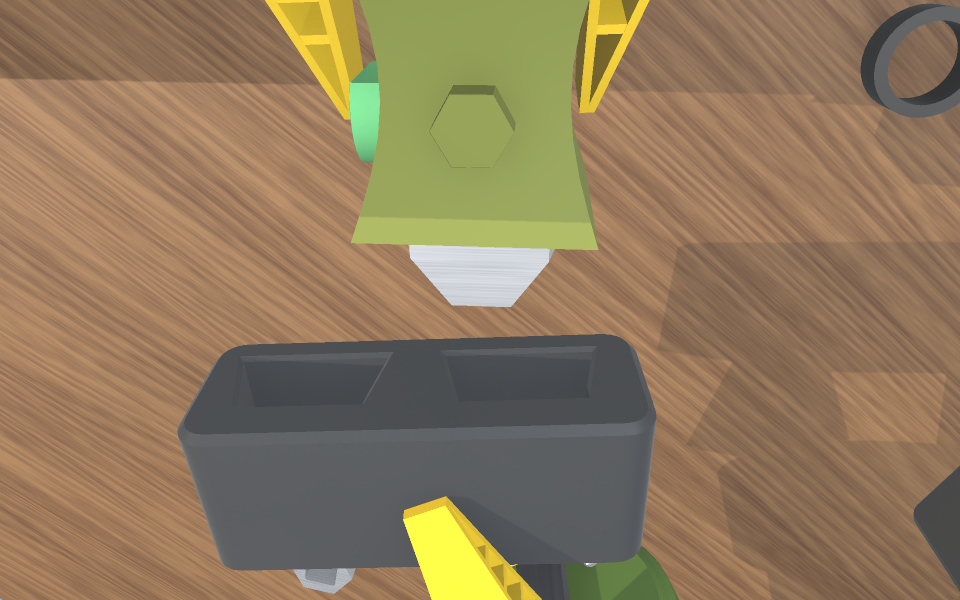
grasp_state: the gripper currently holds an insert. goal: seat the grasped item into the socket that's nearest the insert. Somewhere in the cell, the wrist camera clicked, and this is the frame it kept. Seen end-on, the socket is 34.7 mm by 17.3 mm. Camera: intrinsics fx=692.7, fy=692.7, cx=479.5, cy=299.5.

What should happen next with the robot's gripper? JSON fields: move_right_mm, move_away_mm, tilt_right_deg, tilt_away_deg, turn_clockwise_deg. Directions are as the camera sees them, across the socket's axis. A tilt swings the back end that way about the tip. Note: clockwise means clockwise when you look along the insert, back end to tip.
{"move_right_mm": 7.8, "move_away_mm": 0.4, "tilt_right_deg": -2, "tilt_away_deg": 0, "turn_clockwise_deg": -4}
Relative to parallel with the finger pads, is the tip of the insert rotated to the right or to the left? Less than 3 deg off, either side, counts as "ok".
ok
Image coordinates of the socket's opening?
(520, 372)
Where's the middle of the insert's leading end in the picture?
(482, 296)
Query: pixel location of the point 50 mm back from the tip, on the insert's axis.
(481, 47)
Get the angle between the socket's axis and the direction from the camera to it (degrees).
53 deg
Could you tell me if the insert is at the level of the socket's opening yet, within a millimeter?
no
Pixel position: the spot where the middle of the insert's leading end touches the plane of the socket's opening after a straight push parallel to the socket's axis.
(485, 374)
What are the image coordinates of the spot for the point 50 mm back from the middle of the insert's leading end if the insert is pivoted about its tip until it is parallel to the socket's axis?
(471, 47)
